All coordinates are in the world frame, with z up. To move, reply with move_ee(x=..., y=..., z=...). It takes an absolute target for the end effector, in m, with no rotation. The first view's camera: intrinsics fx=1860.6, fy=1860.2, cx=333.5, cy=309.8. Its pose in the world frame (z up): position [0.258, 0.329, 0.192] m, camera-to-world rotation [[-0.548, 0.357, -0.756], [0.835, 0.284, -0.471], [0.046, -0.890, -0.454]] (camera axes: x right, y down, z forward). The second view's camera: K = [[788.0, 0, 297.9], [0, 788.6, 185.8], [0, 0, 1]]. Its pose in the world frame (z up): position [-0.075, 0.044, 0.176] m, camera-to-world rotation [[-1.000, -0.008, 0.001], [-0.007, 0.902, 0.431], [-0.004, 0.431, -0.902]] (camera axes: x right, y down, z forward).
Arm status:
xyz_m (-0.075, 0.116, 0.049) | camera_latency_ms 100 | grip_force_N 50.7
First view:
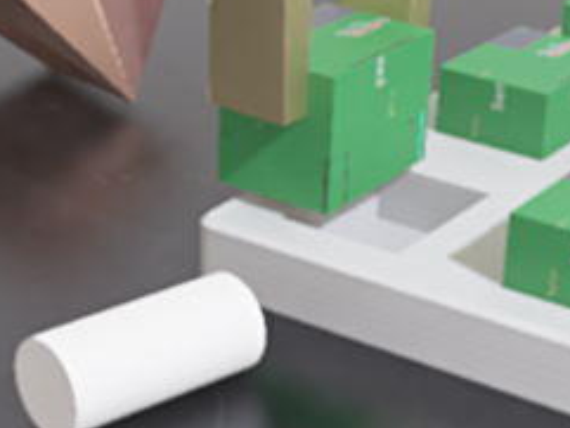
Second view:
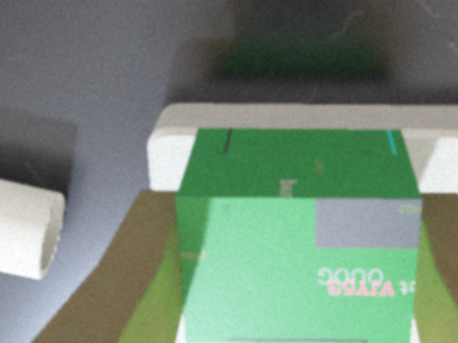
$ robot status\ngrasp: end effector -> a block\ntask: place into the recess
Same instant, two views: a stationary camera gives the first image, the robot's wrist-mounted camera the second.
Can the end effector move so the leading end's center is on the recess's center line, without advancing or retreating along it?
move_ee(x=-0.075, y=0.134, z=0.049)
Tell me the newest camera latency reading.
100 ms
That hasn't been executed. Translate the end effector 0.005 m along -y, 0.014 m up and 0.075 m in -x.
move_ee(x=-0.150, y=0.111, z=0.063)
